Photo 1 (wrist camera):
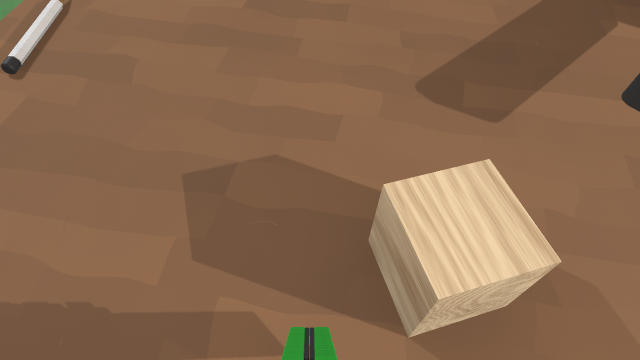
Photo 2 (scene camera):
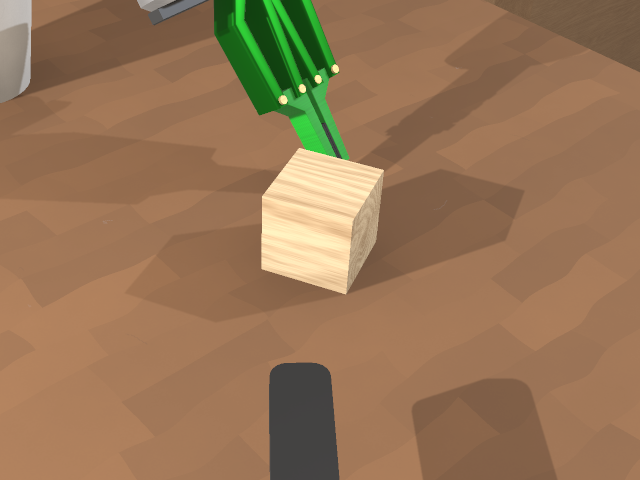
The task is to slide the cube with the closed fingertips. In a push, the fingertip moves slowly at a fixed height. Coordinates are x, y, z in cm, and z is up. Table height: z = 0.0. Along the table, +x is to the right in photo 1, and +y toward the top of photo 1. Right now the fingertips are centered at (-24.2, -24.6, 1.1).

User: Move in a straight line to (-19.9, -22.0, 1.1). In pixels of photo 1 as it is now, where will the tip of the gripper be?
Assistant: (417, 275)

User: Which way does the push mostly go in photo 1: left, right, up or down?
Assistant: right

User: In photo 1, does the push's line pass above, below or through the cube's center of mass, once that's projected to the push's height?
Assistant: Through it

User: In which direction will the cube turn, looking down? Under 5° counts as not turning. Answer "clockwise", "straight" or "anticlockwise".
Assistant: straight
